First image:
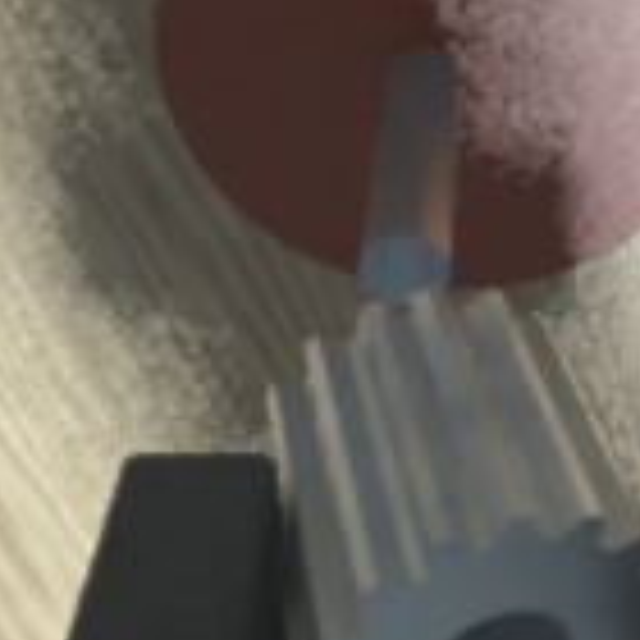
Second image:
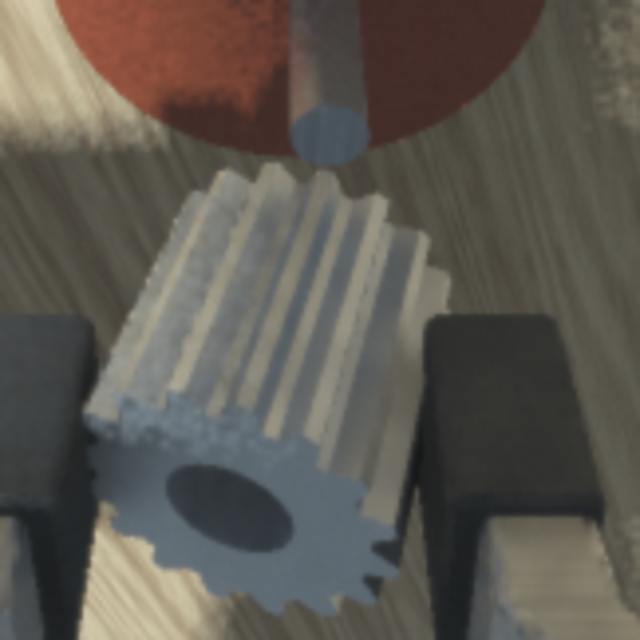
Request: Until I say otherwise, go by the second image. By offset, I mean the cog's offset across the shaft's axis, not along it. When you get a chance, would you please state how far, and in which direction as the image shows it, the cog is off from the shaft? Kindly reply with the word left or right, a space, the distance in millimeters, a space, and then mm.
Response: left 2.3 mm
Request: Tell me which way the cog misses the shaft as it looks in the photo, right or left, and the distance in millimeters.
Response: Left, 2.3 millimeters
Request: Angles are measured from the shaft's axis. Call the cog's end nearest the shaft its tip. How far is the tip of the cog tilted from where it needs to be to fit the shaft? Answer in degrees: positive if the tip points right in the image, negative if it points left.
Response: +16.9°
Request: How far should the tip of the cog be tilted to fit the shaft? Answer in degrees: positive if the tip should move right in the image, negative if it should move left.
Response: -16.9°
